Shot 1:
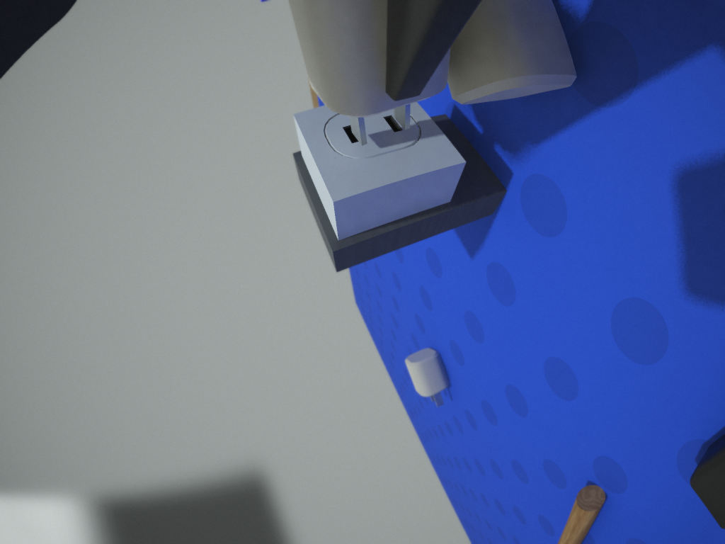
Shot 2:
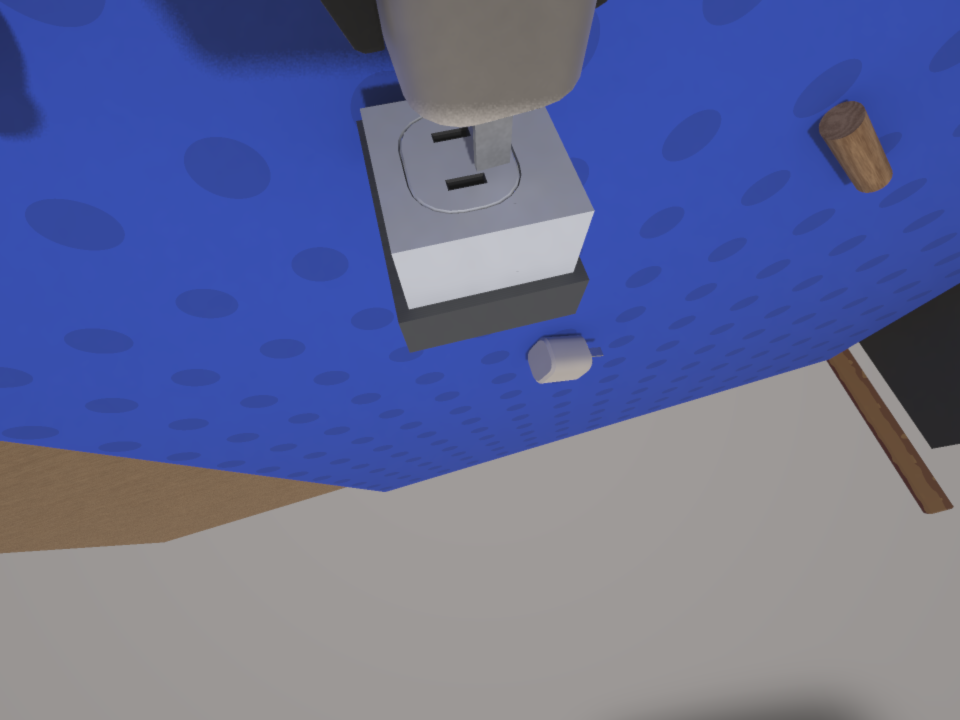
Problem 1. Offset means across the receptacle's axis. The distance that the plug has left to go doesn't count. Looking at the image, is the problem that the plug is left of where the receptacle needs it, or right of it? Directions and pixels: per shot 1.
It's right of it.

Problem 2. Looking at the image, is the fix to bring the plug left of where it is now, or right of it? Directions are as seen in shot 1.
The fix is to bring it left.

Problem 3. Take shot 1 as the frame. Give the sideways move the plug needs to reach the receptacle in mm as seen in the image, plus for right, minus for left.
-2.3 mm

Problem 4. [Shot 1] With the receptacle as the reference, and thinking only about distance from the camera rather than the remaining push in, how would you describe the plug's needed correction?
Further from the camera

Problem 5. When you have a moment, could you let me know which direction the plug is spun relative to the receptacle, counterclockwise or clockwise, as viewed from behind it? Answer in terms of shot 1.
Counterclockwise

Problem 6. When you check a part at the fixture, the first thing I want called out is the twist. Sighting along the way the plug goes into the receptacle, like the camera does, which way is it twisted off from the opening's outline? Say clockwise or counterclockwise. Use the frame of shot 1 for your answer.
counterclockwise

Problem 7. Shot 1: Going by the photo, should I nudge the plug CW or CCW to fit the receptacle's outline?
Nudge it 3° CW.

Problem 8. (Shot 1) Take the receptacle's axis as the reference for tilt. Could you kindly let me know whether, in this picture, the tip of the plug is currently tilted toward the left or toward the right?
The tip is tilted toward the right.

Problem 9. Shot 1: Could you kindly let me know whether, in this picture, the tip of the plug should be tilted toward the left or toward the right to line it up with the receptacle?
The tip should be tilted toward the left.

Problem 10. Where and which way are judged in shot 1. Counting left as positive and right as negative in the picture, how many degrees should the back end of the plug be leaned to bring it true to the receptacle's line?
-6°
